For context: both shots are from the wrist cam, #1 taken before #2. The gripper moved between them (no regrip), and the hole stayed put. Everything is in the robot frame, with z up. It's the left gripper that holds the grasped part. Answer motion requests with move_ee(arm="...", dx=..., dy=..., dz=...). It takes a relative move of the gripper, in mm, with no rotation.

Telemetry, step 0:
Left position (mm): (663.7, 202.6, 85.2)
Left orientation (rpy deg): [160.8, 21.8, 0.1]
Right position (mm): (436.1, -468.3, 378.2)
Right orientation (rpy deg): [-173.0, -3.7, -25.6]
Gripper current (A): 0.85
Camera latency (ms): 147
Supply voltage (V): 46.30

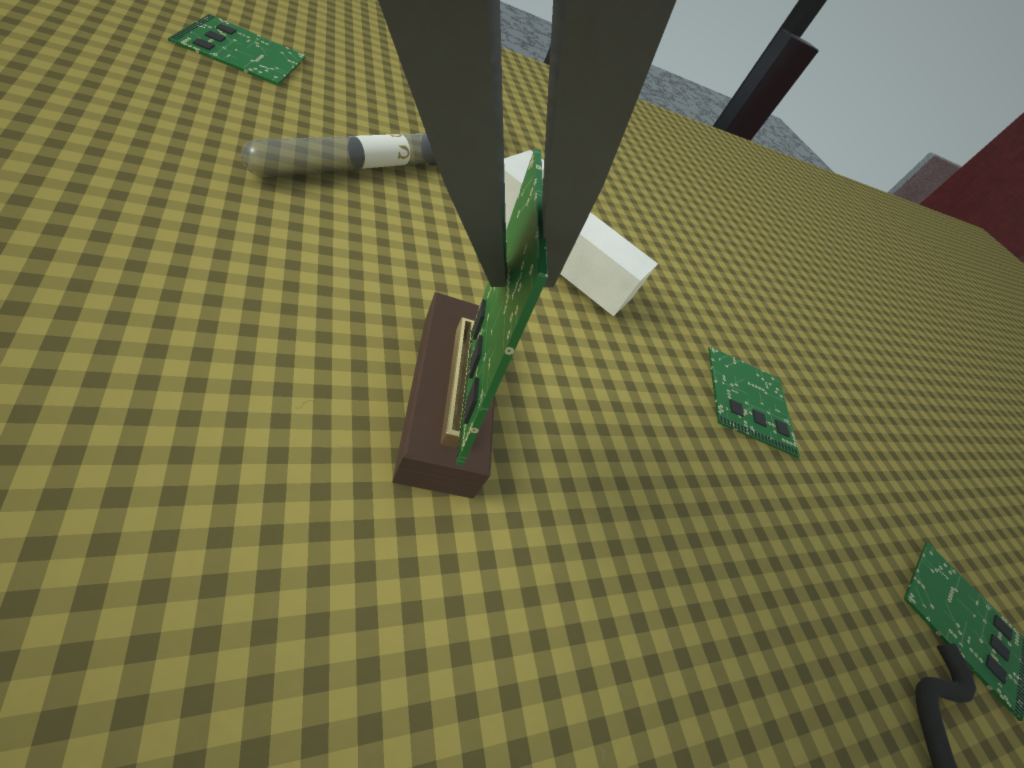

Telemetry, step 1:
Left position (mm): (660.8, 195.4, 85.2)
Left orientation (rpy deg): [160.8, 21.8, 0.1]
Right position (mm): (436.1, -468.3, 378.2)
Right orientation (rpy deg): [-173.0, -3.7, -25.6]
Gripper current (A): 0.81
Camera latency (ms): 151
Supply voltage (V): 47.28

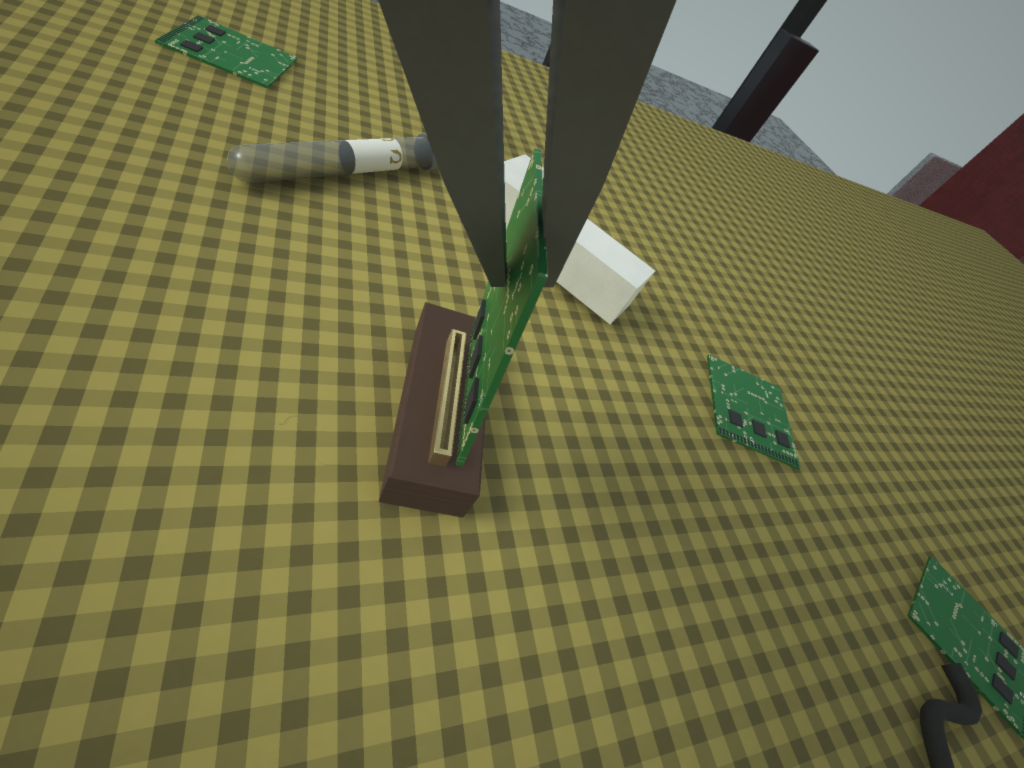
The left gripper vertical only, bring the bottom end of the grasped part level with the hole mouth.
move_ee(arm="left", dx=0.0, dy=0.0, dz=-22.1)
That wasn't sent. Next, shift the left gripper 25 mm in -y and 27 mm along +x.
move_ee(arm="left", dx=27.0, dy=-25.0, dz=0.0)
